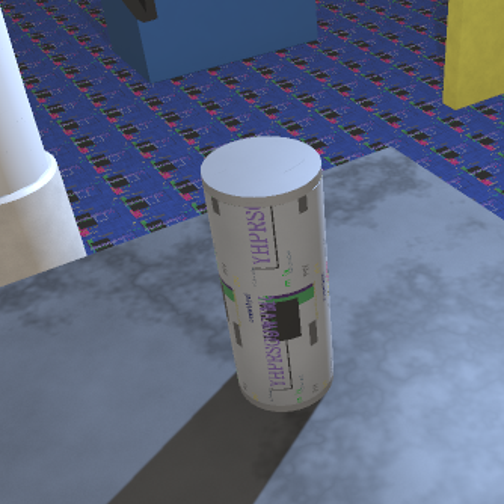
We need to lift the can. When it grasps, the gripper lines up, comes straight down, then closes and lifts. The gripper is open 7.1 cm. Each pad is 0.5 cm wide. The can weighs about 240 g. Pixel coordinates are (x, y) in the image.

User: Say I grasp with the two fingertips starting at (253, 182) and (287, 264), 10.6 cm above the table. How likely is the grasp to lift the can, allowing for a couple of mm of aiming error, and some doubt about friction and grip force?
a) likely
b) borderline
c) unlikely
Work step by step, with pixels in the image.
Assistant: Way in: clear.
The fingers overlap it by 2.8 cm from their tips.
Width at the pads: 5.2 cm
Once gripped, the pads press on it head-on.
Weight: about 240 g
Center of mass: (275, 282), 0.1 cm horizontally from the middle of where it's gripped
The pads can hold that.
Answer: a
